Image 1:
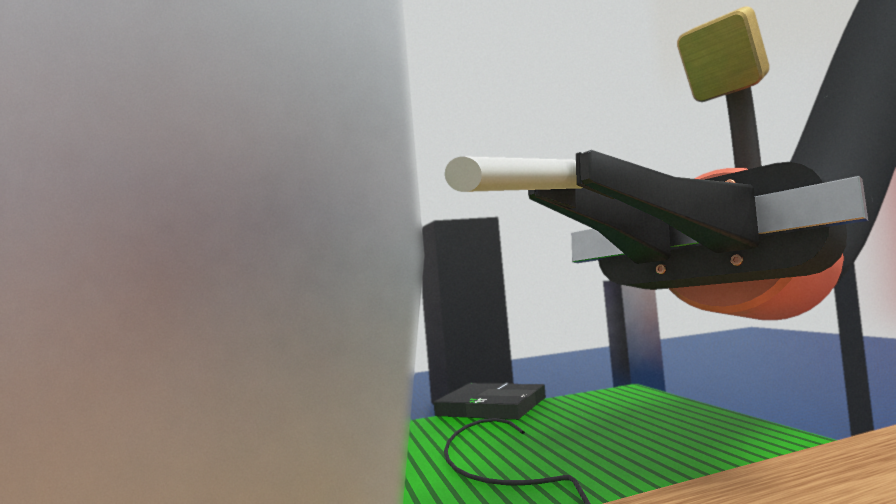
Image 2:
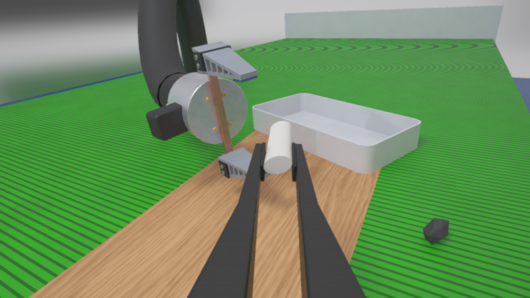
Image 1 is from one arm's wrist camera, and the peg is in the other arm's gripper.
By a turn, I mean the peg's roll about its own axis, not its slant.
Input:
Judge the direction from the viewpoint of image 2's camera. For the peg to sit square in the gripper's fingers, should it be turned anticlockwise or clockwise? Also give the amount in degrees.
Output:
16° clockwise
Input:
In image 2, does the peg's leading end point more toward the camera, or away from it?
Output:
away
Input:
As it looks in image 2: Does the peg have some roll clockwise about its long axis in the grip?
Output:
no
